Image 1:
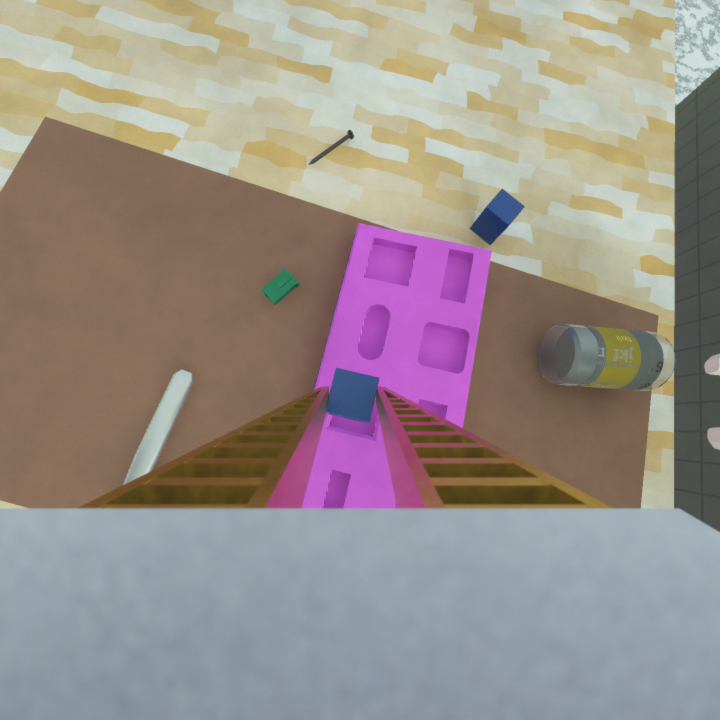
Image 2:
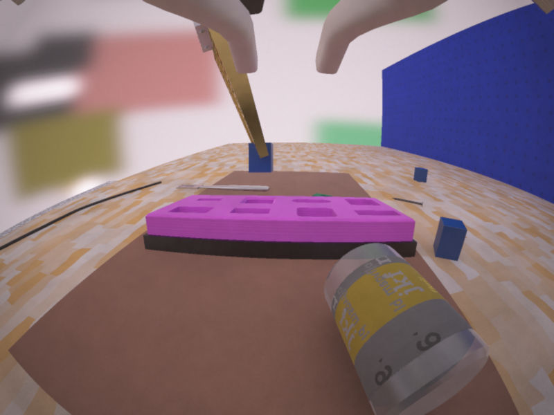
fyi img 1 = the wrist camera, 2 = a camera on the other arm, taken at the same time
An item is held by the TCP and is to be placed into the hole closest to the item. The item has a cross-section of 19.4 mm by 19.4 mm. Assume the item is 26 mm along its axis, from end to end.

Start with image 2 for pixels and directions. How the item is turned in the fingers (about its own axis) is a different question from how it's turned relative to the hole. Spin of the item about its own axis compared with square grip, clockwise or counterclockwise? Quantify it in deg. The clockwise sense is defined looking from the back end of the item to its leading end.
clockwise, 13 degrees
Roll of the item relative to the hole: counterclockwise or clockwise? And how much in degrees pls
0 degrees
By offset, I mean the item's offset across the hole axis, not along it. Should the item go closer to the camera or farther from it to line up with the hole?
Closer
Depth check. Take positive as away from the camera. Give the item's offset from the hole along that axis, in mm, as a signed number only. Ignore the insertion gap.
+1.3
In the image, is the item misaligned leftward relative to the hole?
No
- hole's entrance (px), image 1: [356, 408]
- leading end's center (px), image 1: [353, 400]
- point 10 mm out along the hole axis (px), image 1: [355, 407]
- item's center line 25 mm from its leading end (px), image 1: [352, 394]
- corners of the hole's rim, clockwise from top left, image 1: [339, 382], [382, 392], [373, 436], [328, 425]
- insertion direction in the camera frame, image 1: [0.01, 0.22, 0.98]
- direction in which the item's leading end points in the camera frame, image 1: [0.01, 0.22, 0.98]
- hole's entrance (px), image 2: [258, 200]
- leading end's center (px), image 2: [261, 171]
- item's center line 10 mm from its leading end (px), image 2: [261, 160]
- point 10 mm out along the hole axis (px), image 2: [258, 189]
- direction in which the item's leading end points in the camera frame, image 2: [0.00, 0.98, 0.21]
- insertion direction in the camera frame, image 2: [0.00, 0.98, 0.21]
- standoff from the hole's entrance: 25.4 mm
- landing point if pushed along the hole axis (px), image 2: [261, 199]
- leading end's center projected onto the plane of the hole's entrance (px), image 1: [354, 404]
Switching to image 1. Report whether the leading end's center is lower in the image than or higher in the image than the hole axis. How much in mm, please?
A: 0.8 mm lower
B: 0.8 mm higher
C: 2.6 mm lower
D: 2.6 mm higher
D
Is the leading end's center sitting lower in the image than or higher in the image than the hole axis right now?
higher
